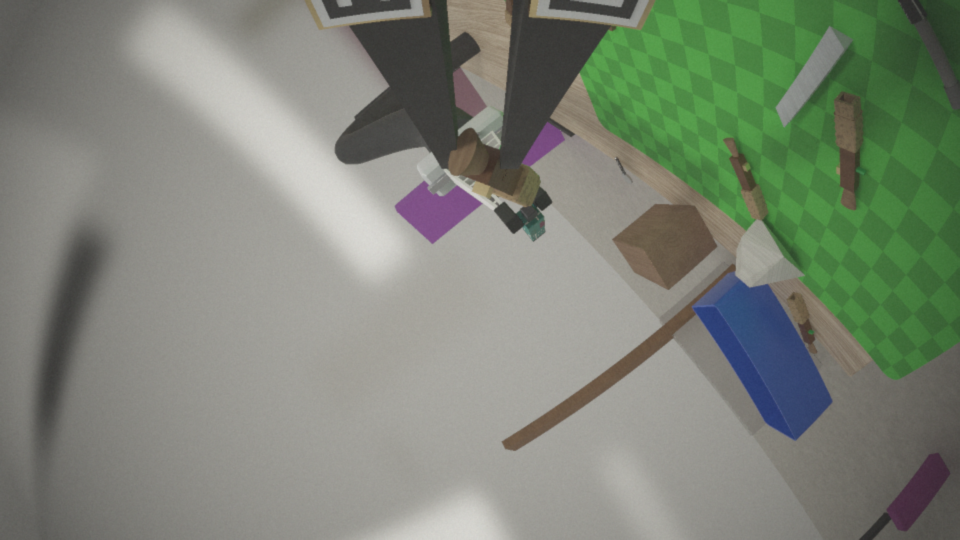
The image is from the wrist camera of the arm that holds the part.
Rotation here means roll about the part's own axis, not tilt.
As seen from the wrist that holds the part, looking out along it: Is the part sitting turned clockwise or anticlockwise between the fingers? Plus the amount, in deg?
clockwise, 23 deg
